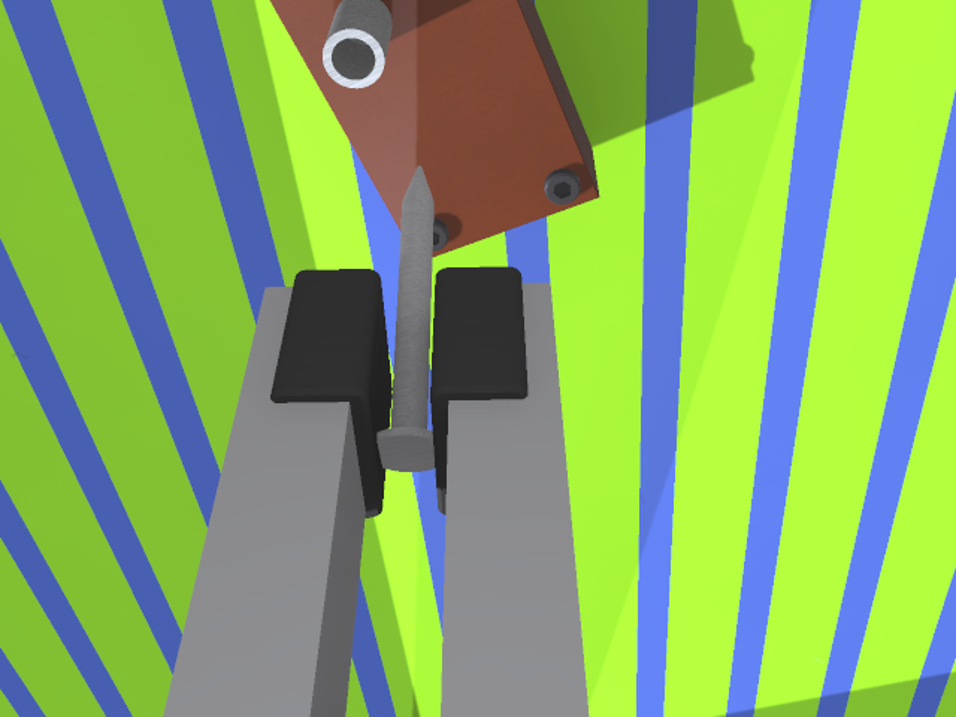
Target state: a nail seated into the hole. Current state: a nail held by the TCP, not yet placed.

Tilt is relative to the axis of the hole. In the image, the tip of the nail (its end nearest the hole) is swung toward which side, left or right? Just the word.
left
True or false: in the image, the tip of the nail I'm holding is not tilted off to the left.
False
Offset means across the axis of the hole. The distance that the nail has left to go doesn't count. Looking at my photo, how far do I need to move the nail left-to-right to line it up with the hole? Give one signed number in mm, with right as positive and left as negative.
-12 mm
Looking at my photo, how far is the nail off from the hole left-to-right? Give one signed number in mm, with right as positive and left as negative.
+12 mm
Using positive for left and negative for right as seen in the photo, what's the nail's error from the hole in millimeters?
-12 mm
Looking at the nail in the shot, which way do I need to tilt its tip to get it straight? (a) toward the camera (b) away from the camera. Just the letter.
b
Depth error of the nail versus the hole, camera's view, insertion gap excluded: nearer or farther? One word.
nearer
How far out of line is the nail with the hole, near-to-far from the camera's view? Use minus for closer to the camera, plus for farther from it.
-3 mm
